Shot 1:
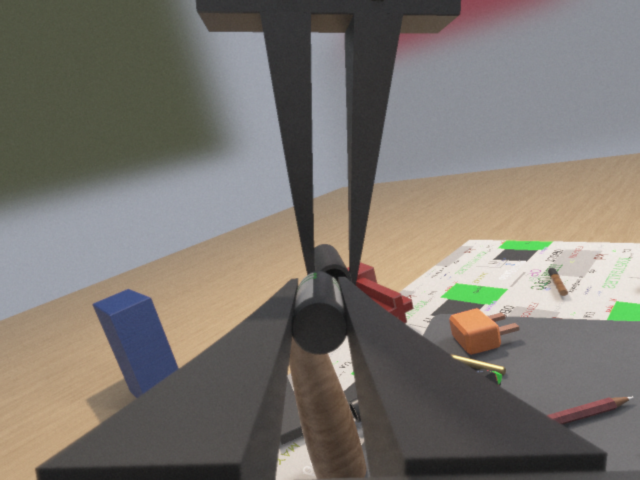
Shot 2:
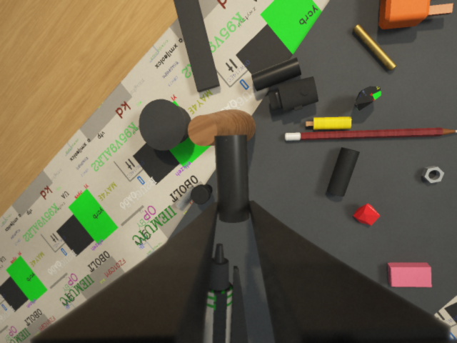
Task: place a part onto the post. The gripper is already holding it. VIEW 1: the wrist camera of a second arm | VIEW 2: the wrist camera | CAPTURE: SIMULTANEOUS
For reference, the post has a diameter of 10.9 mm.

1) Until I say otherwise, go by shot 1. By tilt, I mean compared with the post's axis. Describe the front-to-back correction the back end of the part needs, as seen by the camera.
Leaning away from the camera

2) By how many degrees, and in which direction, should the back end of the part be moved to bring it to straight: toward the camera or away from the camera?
3.5°, away from the camera

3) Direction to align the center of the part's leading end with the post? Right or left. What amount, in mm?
left, 6 mm

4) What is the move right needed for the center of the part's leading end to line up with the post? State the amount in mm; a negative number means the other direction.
-6

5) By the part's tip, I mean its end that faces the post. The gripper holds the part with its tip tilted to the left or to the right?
The tip is tilted to the right.

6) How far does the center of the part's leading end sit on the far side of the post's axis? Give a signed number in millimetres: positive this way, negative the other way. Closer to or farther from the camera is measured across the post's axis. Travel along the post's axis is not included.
6

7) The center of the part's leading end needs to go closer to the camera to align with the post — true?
yes
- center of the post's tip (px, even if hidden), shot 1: (318, 277)
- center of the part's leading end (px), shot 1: (333, 282)
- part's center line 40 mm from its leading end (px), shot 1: (324, 259)
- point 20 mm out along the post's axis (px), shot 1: (318, 267)
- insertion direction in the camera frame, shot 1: [0.01, 0.15, -0.99]
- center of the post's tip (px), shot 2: (219, 244)
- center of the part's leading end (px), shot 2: (233, 218)
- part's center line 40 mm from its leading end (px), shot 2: (230, 139)
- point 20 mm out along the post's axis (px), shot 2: (220, 204)
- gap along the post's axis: 12 mm
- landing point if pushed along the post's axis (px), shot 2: (232, 241)
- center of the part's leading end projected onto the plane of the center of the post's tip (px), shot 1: (335, 290)
